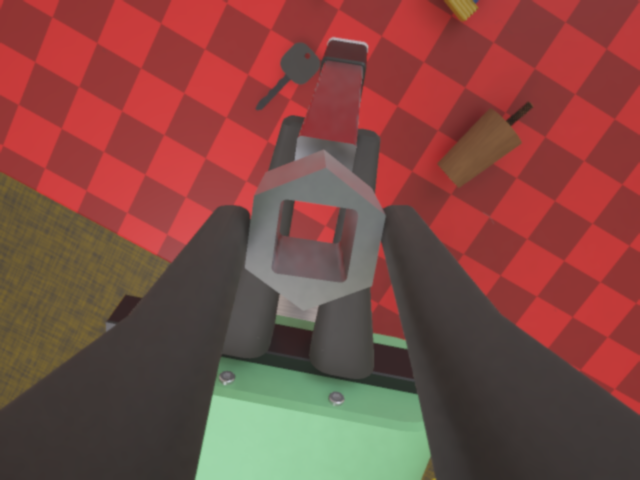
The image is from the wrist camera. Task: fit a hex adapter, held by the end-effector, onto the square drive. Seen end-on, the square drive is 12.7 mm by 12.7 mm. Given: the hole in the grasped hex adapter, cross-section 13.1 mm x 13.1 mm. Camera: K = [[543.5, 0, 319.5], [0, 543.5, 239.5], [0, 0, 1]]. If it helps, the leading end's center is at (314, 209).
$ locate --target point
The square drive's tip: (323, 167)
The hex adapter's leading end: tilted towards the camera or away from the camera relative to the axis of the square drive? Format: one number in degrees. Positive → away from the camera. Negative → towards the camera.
15
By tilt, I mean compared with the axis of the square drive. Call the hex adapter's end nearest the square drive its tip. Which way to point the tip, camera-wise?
Toward the camera.
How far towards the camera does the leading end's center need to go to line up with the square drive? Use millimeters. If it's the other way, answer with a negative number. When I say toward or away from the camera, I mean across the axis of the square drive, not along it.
6
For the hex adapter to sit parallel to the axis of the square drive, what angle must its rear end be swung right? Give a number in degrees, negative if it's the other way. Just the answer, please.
-3
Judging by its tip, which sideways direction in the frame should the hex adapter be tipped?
Right
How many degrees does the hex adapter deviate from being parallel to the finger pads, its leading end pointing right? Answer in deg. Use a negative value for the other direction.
0
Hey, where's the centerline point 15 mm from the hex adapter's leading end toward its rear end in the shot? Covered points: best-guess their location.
(314, 229)
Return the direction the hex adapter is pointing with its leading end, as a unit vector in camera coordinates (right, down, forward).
[-0.01, -0.29, 0.96]
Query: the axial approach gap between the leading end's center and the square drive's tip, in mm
9
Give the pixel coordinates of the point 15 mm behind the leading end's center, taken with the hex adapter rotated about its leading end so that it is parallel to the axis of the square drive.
(306, 247)
